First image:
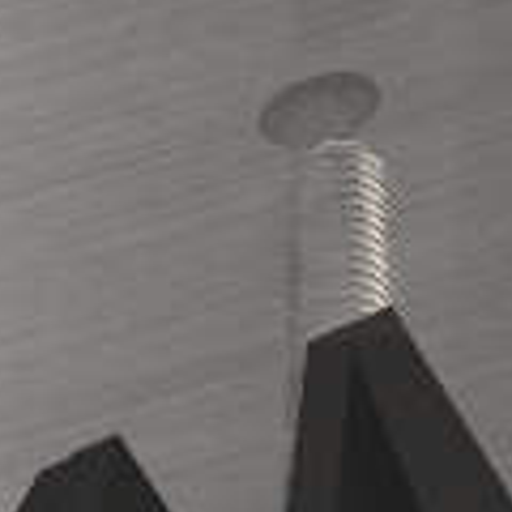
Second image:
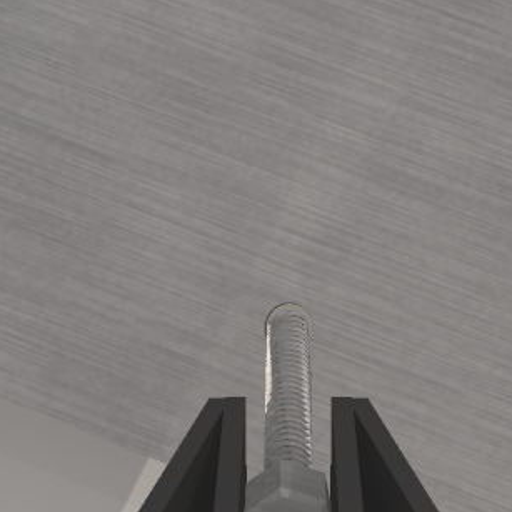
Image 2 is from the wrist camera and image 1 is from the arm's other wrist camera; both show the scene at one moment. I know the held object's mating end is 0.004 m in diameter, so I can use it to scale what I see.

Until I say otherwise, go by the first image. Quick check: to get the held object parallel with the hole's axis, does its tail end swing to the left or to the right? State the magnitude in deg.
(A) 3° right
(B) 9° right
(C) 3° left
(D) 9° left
B
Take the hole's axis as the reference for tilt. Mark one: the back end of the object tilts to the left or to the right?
left
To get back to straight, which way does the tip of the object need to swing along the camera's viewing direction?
Toward the camera
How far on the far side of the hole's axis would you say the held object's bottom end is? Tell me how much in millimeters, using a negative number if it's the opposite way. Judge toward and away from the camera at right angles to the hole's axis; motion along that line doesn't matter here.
0.0
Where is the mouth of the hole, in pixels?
[319, 110]
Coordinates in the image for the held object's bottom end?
[341, 182]
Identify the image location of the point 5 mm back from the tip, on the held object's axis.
[341, 257]
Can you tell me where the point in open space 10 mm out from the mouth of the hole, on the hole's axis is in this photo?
[392, 346]
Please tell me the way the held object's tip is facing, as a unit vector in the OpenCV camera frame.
[0.00, -0.30, 0.95]
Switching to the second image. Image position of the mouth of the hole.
[288, 327]
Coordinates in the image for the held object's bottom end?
[288, 327]
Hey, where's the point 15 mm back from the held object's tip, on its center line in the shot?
[288, 423]
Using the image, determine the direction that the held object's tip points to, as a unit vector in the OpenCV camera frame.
[0.00, -0.30, 0.95]
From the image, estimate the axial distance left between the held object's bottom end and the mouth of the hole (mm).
3.1
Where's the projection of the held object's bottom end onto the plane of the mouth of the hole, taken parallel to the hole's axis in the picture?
[288, 327]
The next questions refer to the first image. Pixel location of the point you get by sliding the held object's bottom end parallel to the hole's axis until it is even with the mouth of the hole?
[319, 110]
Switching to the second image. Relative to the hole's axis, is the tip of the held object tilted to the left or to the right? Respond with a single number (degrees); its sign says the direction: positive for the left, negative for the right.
1
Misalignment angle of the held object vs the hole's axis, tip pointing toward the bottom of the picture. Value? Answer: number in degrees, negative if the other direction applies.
-31
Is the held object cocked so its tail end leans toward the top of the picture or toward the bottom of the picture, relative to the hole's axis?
down
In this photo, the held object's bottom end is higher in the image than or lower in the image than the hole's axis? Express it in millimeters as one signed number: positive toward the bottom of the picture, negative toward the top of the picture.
0.0
